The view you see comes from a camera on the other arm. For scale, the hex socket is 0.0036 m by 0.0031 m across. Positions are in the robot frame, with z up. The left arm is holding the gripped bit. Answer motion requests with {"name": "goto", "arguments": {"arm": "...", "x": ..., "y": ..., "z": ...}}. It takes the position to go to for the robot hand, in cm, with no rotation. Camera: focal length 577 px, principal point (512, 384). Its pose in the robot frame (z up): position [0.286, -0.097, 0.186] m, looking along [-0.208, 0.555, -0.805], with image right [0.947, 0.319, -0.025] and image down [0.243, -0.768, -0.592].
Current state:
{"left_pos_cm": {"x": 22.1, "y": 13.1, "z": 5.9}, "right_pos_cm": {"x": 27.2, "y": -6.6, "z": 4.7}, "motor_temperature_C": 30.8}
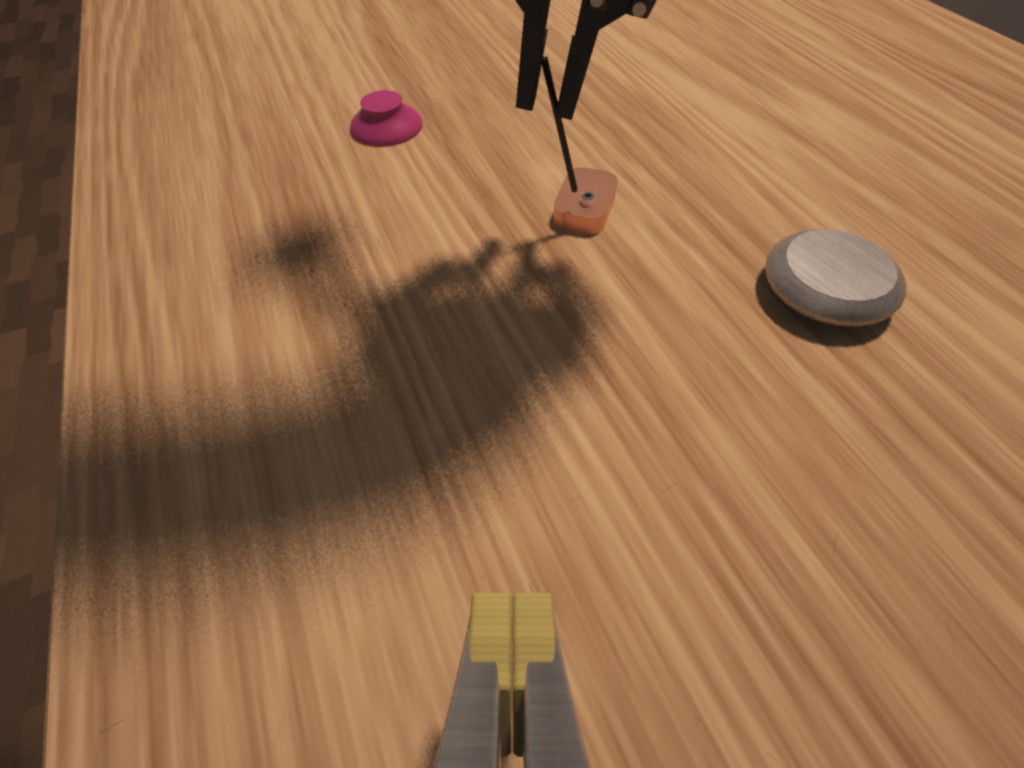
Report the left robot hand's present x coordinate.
22.1
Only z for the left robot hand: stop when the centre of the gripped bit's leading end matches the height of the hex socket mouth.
{"name": "goto", "arguments": {"arm": "left", "x": 22.1, "y": 13.1, "z": 5.3}}
